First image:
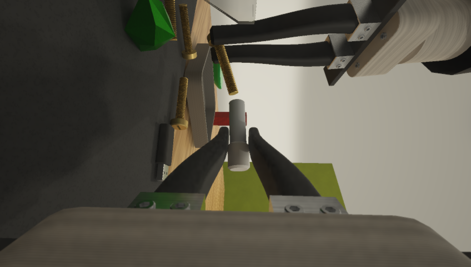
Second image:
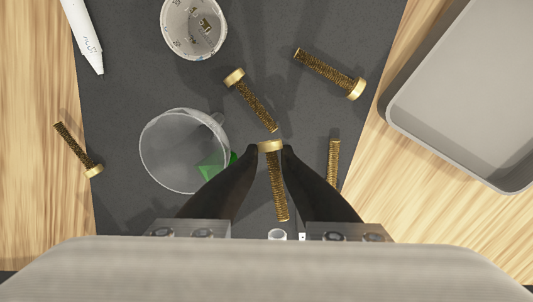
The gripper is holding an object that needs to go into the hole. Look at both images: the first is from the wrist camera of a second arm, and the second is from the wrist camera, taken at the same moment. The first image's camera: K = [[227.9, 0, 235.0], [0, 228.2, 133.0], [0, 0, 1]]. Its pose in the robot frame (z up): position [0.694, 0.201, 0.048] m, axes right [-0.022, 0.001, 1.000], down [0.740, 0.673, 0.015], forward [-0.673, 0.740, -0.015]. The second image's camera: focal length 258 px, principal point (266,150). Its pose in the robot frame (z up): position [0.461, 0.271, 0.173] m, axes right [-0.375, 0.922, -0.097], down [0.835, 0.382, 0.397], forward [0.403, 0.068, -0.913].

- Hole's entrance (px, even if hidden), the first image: (236,102)
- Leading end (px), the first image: (233,93)
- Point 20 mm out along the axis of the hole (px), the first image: (236,79)
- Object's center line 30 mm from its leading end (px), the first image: (222,57)
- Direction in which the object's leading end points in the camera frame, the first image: [0.28, 0.95, -0.12]
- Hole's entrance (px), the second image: (277,233)
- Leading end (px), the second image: (283,219)
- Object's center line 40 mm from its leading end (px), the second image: (271,155)
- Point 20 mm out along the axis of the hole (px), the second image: (278,206)
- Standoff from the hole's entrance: 10 mm
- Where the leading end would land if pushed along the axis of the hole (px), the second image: (282,232)
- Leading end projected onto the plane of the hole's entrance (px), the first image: (234,104)
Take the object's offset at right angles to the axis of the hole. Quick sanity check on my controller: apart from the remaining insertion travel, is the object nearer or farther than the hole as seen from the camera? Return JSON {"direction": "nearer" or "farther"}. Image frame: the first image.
{"direction": "farther"}
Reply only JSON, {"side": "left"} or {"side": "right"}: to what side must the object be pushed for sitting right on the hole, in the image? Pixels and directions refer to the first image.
{"side": "right"}
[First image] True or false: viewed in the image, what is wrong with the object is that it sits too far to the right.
False
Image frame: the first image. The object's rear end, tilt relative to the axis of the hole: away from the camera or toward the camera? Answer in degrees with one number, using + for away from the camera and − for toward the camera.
-14
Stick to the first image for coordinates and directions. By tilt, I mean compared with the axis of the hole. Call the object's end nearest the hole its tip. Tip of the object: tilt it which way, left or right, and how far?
15° to the left
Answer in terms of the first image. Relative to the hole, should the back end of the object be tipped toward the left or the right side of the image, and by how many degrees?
Toward the right side, 15 degrees
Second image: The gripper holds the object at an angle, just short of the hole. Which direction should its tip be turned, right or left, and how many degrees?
Left, 13 degrees
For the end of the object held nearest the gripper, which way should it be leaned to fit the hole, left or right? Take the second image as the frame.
right
